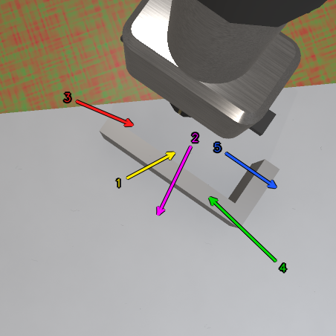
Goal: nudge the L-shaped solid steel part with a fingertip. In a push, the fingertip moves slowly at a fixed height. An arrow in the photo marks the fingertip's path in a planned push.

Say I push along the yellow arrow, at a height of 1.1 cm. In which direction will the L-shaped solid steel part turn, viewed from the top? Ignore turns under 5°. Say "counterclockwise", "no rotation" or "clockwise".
clockwise

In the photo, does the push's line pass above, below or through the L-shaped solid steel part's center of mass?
Above it

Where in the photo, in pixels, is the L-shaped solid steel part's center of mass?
[191, 176]

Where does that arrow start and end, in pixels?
From [127, 178] to [173, 153]
